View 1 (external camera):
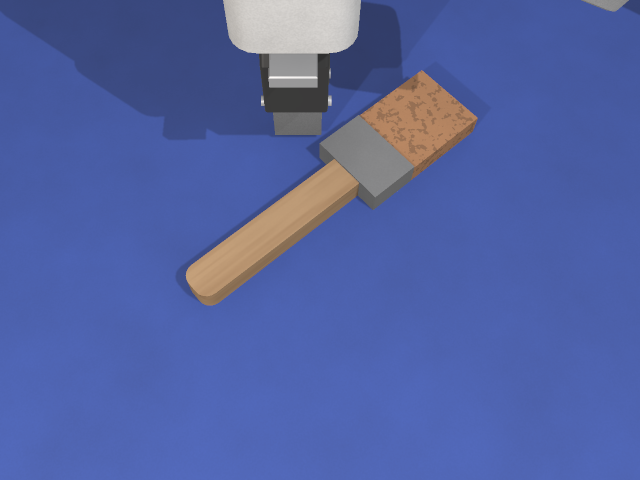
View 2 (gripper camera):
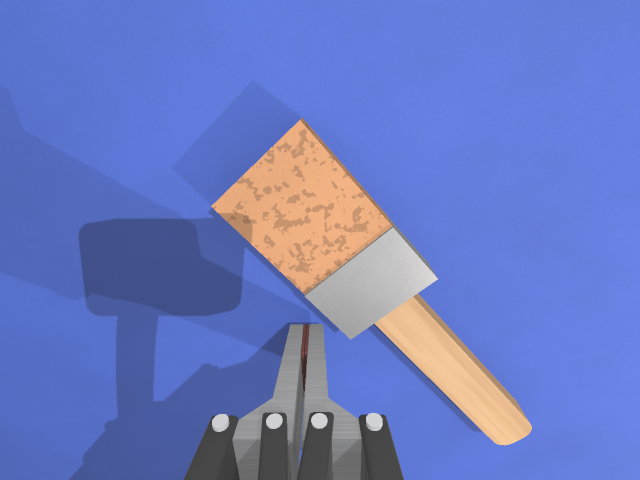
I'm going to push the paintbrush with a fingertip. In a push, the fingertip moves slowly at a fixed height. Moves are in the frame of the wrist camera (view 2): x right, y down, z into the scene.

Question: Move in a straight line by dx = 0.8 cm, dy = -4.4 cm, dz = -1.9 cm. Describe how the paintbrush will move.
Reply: It slides, and turns clockwise by about 20° (seen from above).

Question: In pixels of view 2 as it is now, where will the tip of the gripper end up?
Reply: (328, 243)

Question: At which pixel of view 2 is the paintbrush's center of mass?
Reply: (385, 296)
